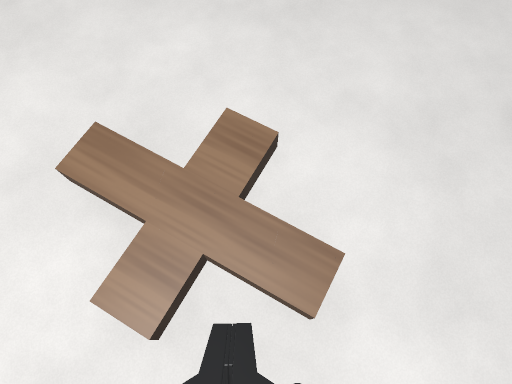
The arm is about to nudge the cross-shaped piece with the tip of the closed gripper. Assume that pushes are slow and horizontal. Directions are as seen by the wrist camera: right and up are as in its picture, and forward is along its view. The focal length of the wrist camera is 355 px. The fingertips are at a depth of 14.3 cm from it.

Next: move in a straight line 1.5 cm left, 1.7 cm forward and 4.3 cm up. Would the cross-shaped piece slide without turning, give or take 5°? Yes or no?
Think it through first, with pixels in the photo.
The push goes from (233, 344) to (201, 233).
In the photo, it goes mostly up.
The center of mass is at (195, 214).
The push's line passes through the center of mass.
Pushing up, through the center of mass, slides it with almost no turn.
Answer: Yes
